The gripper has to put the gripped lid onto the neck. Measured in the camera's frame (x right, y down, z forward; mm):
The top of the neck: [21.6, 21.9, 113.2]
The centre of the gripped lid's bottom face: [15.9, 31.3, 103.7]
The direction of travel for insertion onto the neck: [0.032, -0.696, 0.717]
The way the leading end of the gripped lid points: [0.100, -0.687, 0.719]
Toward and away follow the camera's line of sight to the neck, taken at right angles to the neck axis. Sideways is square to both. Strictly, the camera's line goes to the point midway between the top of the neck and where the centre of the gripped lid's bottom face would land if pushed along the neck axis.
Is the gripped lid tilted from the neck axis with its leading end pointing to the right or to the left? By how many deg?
right, 4°
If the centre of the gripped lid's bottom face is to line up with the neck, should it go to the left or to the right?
right
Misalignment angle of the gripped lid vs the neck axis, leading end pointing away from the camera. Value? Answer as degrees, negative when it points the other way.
1
